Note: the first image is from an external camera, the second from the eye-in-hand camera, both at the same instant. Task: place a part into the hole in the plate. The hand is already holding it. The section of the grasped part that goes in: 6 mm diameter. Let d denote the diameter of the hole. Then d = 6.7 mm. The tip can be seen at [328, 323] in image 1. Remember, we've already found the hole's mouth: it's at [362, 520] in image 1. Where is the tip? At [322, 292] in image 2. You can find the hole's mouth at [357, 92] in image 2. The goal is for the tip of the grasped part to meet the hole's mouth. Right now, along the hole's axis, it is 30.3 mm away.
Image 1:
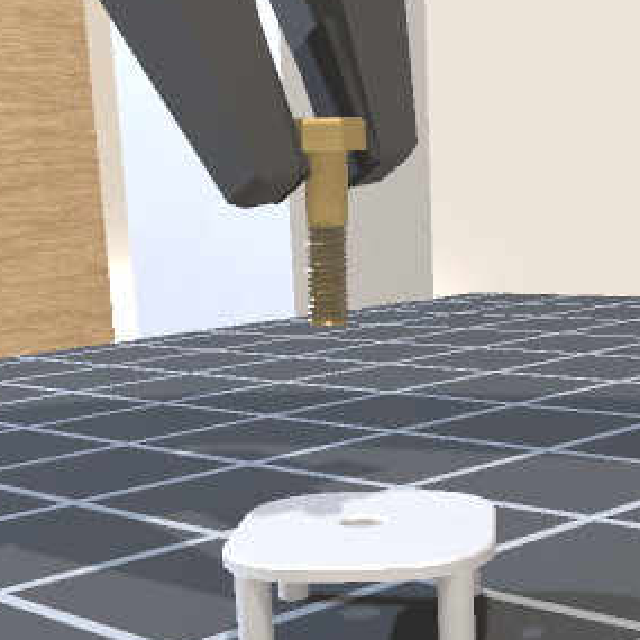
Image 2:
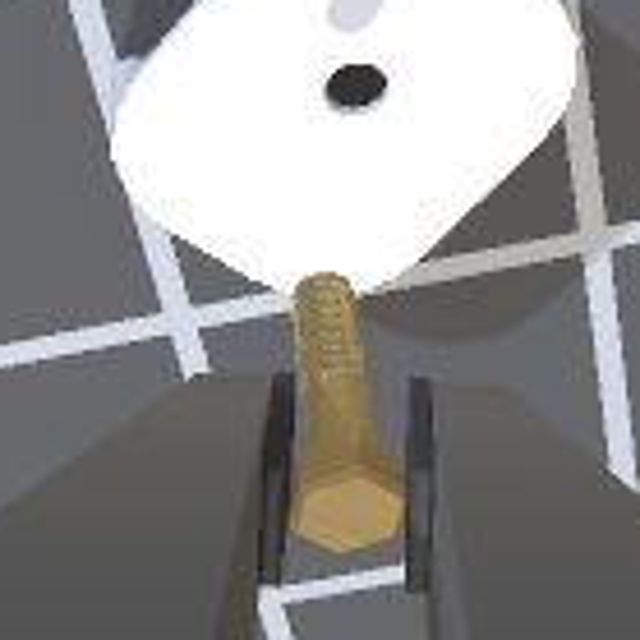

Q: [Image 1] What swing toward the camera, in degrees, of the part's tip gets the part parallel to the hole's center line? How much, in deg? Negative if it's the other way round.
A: 3
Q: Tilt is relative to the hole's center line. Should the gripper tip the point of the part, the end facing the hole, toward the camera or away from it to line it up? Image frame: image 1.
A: Toward the camera
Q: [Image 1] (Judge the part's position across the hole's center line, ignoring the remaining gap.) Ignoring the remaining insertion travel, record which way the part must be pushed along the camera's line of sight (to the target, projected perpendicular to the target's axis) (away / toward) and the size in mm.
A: Away, 5.1 mm
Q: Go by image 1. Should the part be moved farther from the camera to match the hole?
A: Yes
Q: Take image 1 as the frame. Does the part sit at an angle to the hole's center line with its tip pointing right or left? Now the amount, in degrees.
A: left, 2°
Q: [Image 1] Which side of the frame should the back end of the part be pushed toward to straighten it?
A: Left
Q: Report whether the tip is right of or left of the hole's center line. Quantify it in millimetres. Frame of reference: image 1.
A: left, 3.7 mm
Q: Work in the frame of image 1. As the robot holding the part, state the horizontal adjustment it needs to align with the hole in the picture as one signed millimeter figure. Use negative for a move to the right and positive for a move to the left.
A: -3.7 mm
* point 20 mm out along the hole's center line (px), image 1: [356, 389]
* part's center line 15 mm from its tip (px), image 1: [326, 214]
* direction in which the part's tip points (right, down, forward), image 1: [0.01, 0.94, 0.33]
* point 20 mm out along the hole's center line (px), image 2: [376, 204]
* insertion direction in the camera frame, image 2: [-0.10, -0.64, 0.76]
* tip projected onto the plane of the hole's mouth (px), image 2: [301, 112]
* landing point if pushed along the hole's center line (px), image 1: [338, 530]
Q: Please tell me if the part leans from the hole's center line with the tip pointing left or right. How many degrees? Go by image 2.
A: 0°
